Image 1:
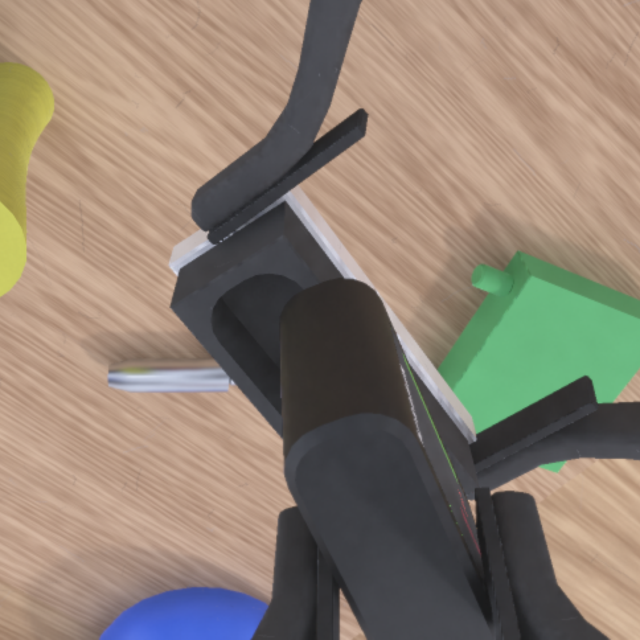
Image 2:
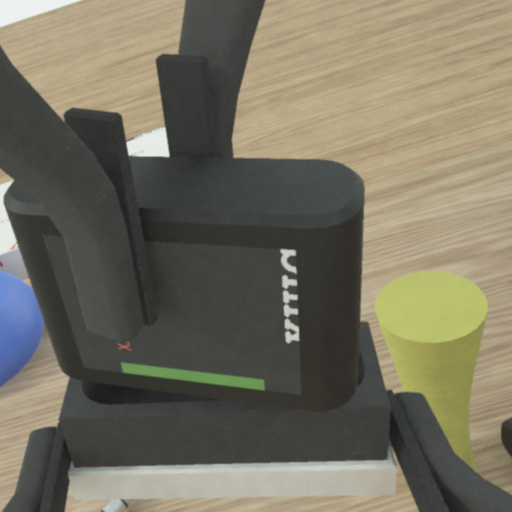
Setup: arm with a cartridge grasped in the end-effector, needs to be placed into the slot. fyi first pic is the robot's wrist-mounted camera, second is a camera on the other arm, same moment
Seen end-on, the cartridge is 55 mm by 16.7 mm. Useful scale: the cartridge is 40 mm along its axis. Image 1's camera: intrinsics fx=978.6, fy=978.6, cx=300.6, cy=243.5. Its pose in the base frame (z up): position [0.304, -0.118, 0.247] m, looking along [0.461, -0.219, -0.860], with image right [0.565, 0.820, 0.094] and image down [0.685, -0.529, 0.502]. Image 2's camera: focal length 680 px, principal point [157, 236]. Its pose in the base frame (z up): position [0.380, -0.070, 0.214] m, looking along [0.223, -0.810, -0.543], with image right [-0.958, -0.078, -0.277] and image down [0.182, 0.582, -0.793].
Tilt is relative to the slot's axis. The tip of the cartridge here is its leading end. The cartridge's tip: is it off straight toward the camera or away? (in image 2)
Away, by 3°.
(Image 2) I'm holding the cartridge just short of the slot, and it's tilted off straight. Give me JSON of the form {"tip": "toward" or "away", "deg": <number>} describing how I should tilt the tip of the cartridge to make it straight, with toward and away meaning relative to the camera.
{"tip": "toward", "deg": 3}
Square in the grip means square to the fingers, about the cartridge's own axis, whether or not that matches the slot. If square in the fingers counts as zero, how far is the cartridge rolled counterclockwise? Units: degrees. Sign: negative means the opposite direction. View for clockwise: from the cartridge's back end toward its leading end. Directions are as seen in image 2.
16
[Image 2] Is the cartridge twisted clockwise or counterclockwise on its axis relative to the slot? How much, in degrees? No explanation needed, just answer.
12° clockwise
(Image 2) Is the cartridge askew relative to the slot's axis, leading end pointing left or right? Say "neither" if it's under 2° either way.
neither
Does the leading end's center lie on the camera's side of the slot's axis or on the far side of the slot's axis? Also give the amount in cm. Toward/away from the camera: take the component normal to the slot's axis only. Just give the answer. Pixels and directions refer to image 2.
0.72 cm to the camera's side
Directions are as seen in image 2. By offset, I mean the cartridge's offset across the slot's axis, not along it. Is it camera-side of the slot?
Yes.
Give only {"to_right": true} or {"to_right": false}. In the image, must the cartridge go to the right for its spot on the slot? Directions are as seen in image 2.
{"to_right": true}
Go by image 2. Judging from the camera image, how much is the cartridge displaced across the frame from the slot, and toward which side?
3.1 mm toward the left
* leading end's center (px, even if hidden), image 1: [378, 420]
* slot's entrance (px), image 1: [331, 403]
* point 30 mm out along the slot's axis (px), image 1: [336, 520]
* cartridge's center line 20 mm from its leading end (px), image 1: [393, 497]
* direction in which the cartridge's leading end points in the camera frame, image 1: [-0.04, -0.39, 0.92]
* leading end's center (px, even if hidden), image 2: [201, 364]
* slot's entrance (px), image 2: [218, 367]
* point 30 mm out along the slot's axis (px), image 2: [202, 243]
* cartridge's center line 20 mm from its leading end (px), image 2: [188, 281]
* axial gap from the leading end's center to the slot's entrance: 0.85 cm
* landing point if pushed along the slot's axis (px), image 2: [206, 396]
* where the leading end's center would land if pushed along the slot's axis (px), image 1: [375, 391]
